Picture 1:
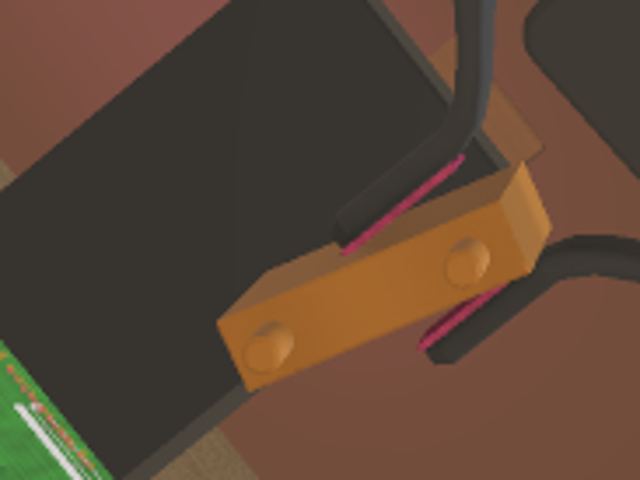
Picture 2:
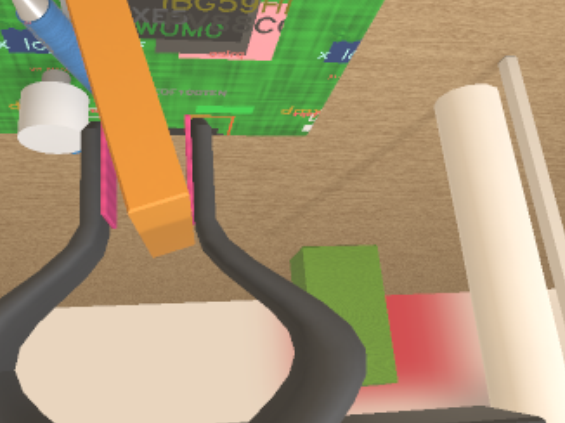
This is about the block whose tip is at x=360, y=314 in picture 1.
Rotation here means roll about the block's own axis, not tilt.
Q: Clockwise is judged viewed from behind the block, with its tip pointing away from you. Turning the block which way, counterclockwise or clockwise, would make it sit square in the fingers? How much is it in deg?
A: Clockwise, 15°
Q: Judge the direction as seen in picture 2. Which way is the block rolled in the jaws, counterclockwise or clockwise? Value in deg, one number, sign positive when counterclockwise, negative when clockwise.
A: 15
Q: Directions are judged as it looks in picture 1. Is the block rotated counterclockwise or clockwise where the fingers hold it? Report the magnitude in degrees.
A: Clockwise, 15°
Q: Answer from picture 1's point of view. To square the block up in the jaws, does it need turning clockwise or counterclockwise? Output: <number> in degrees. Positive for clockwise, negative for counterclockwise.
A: -15
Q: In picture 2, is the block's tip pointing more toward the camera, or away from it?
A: Away
